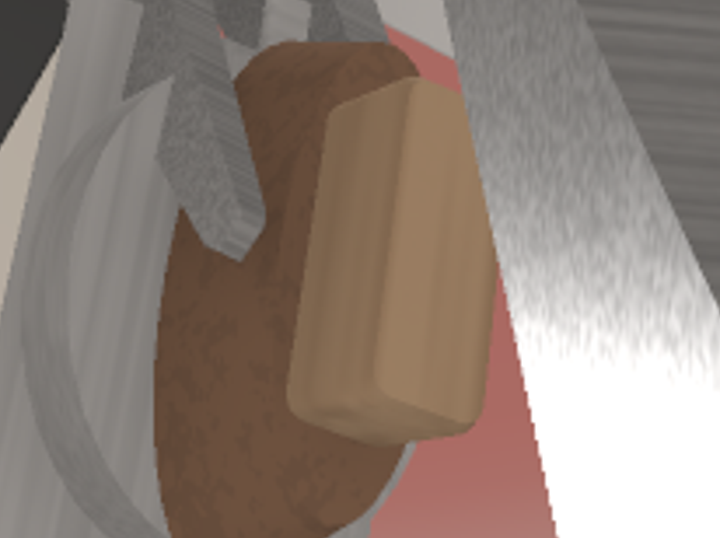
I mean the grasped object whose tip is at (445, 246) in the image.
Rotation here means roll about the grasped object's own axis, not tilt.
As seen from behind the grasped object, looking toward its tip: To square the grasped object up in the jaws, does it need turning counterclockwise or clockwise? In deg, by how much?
Counterclockwise, 5°
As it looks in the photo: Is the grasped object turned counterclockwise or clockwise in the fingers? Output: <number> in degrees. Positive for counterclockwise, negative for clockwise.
5
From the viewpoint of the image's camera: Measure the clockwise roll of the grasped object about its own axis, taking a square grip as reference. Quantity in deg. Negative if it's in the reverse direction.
-5
